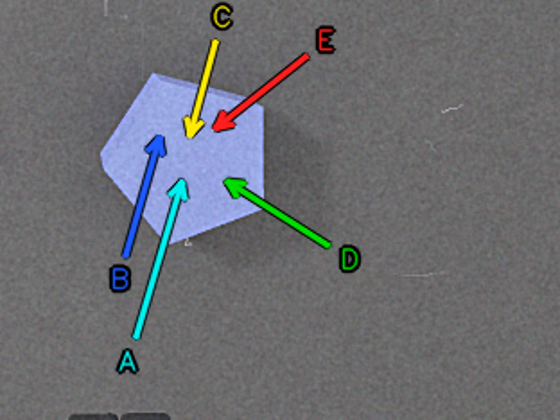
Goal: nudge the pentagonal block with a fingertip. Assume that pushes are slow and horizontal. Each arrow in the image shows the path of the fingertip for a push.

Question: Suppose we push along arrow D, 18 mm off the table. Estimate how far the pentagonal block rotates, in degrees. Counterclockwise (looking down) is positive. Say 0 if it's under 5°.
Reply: 0
